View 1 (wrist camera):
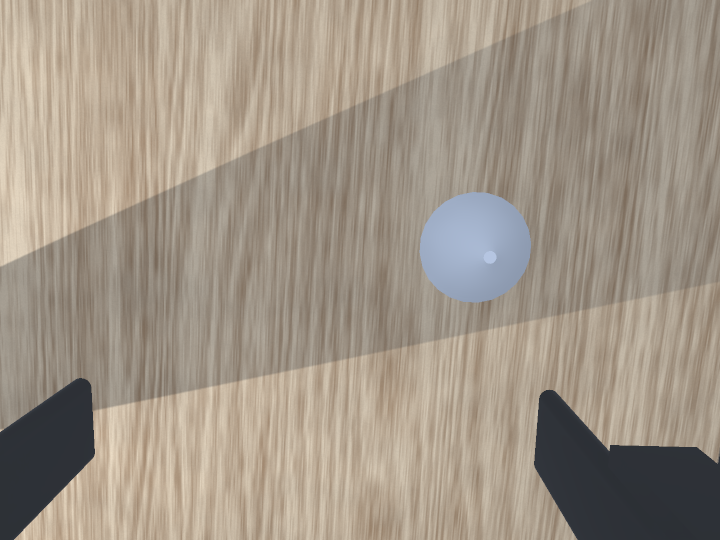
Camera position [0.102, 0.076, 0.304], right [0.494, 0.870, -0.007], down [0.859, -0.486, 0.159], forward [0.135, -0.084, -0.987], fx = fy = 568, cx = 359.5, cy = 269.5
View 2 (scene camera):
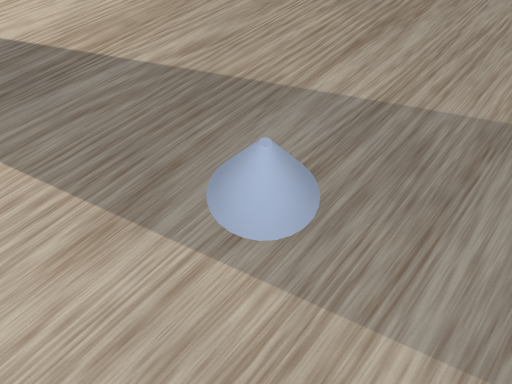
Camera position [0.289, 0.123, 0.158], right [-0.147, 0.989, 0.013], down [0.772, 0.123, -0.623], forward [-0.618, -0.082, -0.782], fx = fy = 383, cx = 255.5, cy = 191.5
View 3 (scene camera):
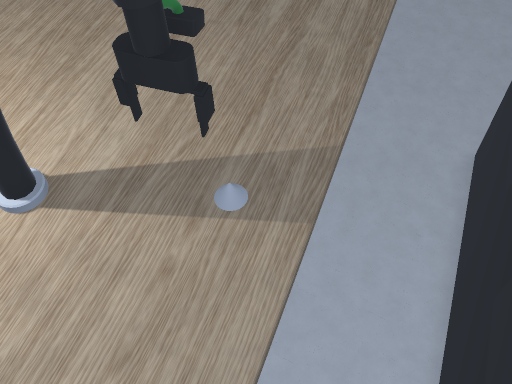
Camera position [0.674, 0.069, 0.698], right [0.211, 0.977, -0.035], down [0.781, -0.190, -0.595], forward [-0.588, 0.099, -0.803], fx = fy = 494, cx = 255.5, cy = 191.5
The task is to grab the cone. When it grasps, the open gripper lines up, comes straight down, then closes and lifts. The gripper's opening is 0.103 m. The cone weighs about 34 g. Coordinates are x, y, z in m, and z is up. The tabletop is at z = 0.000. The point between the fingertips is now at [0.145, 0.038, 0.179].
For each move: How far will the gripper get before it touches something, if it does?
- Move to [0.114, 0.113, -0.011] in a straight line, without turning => About 0.196 m
